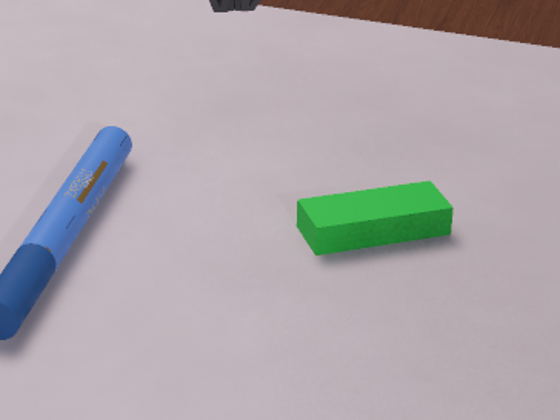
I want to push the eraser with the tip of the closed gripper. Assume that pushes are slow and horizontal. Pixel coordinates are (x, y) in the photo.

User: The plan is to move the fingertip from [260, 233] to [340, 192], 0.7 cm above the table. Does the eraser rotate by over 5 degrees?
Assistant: Yes.

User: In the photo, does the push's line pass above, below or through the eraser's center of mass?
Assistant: Above it

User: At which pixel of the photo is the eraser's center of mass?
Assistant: [374, 217]

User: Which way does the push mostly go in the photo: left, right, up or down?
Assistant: right
